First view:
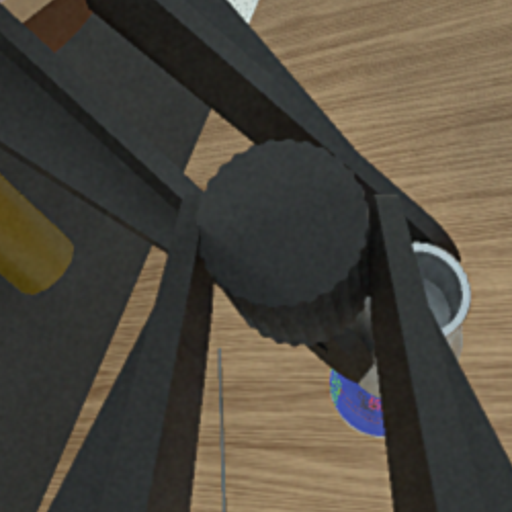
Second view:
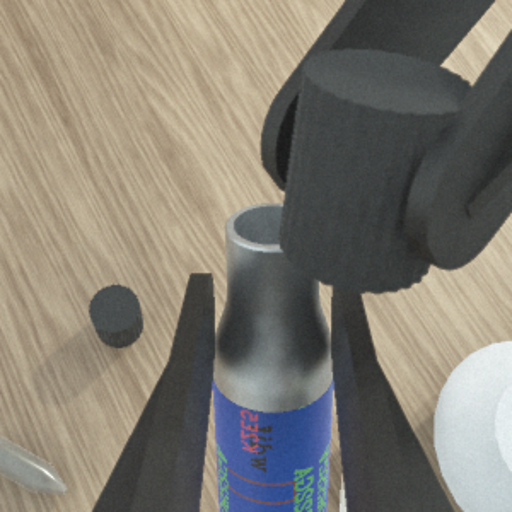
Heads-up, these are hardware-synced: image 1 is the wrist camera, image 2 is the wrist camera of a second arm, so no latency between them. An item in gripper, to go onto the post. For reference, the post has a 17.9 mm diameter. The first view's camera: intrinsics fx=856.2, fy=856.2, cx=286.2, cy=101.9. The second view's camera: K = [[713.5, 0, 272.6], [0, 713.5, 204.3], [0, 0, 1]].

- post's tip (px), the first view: [420, 290]
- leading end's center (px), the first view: [300, 273]
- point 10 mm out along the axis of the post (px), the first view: [428, 272]
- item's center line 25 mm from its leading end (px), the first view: [283, 227]
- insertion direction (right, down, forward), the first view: [0.00, 0.49, 0.87]
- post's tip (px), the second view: [273, 224]
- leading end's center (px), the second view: [354, 246]
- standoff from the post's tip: 5.3 mm
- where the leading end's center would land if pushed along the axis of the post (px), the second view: [352, 274]
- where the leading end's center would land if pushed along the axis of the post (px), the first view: [300, 282]
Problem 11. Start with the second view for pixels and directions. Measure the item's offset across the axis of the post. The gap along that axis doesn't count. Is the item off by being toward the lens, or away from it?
Toward the lens, 15.6 mm.
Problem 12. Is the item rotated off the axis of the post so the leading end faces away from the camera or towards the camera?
away
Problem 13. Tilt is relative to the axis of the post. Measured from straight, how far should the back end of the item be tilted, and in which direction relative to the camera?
2°, away from the camera
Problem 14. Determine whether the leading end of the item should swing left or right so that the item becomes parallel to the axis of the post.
right
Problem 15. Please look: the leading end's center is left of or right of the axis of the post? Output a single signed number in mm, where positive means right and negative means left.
14.1
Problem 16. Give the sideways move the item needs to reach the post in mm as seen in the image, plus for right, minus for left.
-14.1 mm
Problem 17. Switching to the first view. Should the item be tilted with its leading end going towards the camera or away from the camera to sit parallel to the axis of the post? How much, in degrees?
towards, 5 deg
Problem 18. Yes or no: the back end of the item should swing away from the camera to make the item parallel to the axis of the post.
yes
